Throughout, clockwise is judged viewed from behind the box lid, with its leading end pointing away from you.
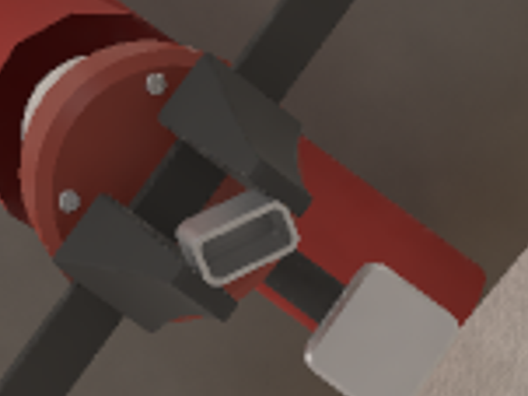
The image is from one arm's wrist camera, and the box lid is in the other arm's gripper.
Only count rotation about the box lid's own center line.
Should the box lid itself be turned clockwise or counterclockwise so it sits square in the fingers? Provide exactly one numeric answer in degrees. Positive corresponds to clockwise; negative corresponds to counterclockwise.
+30
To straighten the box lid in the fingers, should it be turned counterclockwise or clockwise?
clockwise
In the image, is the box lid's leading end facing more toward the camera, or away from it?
toward
